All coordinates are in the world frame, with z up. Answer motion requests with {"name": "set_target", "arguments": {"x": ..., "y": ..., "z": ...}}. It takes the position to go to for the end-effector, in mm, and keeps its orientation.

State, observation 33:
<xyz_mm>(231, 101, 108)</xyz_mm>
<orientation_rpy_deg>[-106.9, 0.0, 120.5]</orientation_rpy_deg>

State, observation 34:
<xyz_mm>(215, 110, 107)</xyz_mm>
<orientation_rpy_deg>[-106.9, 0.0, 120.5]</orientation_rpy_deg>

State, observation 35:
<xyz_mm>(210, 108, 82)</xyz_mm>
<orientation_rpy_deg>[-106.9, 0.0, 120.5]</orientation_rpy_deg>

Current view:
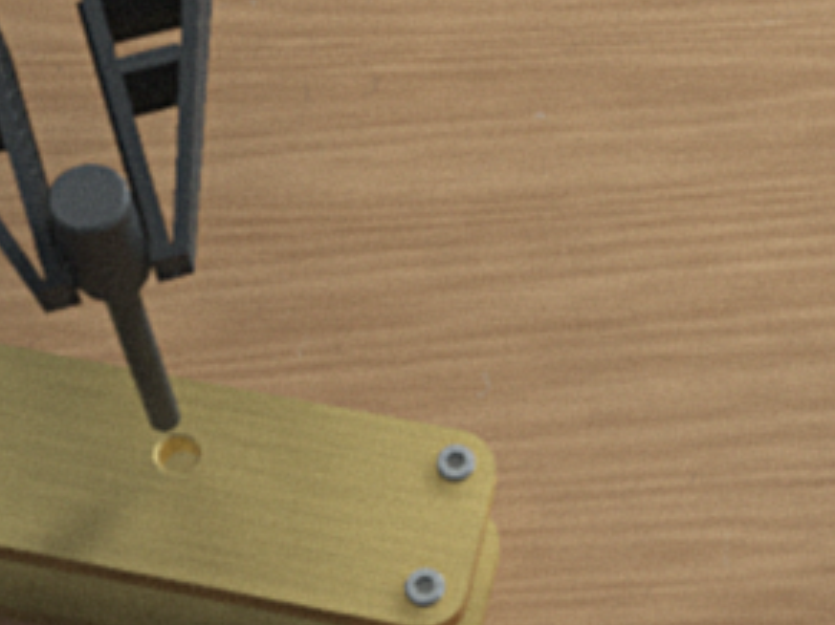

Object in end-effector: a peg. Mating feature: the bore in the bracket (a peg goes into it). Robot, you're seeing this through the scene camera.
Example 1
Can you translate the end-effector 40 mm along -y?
{"name": "set_target", "arguments": {"x": 210, "y": 68, "z": 82}}
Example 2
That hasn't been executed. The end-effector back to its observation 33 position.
{"name": "set_target", "arguments": {"x": 231, "y": 101, "z": 108}}
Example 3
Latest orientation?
[-106.9, 0.0, 120.5]
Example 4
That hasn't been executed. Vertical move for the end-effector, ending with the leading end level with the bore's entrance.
{"name": "set_target", "arguments": {"x": 210, "y": 108, "z": 71}}
